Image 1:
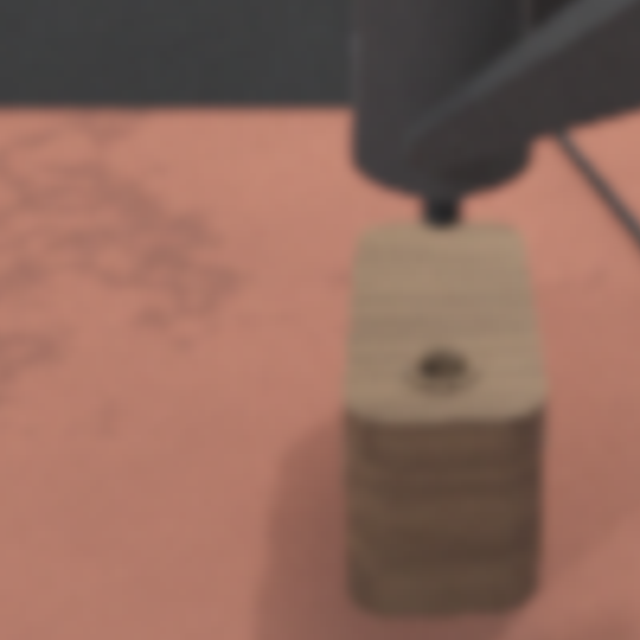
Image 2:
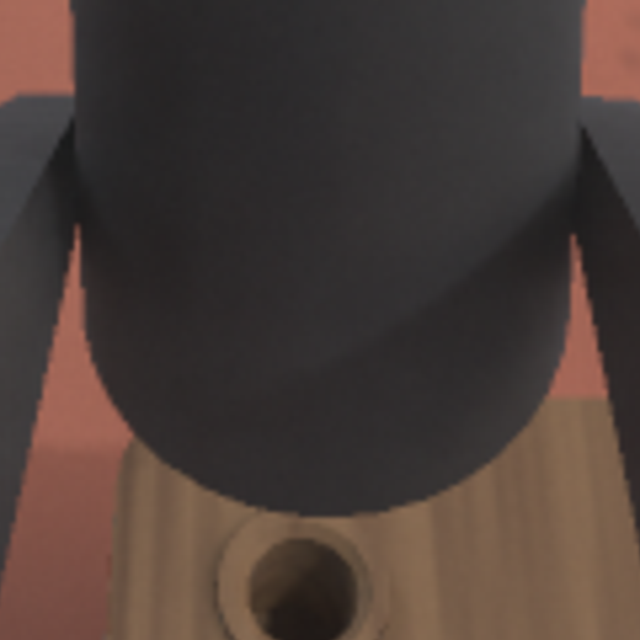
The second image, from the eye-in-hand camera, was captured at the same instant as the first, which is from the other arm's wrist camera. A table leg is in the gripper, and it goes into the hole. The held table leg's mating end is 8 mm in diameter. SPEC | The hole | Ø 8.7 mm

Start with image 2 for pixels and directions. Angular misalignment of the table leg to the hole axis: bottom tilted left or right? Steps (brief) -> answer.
Bottom at (325, 387)
30 mm back along its center line: (326, 119)
If it were straight, that would be at (377, 121)
The difference has a component of 50.1 px left
At about 17.31 px/mm, that's 50.1 / 17.31 = 2.9 mm
Its top leans asin(2.9 / 30) = 6° that way, so its bottom points right
Answer: Right
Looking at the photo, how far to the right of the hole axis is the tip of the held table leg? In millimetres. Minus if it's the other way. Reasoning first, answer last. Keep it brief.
Bottom at (325, 387), hole at (304, 587)
Gap along the axis ≈ 29.6 mm
Pushed straight in, it lands at (286, 585)
Its miss has a component of 18.1 px left
Scale that way ≈ 13.03 px/mm
Offset = 18.1 / 13.03 = 1.4 mm
Answer: -1.4
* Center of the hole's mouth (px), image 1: (442, 365)
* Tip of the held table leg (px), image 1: (442, 218)
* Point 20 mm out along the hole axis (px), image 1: (442, 264)
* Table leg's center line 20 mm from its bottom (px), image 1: (442, 114)
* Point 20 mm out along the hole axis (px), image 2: (330, 460)
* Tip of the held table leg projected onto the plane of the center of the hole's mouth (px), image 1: (441, 369)
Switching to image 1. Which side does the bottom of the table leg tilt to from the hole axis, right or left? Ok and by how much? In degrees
0°
